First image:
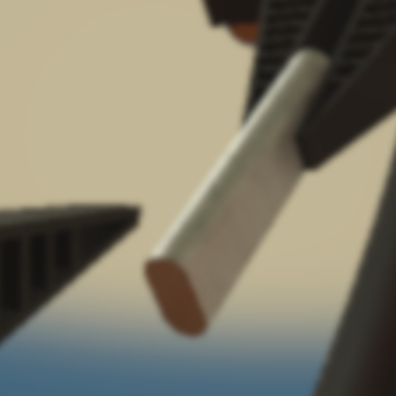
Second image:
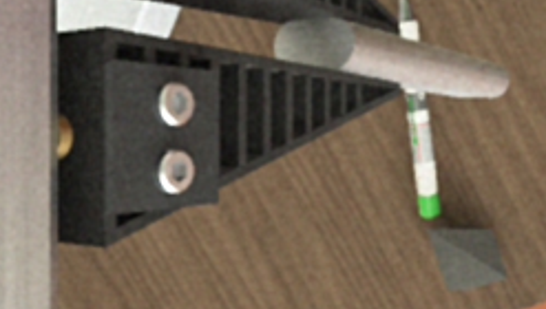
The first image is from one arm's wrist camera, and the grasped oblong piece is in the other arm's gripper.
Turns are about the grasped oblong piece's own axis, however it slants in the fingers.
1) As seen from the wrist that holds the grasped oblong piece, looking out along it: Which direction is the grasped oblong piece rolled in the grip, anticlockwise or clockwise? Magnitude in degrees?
clockwise, 2°

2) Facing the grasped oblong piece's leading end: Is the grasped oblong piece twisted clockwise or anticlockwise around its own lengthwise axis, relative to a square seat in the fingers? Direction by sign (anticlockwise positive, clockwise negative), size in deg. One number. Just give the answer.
2

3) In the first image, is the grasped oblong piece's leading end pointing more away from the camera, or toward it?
toward
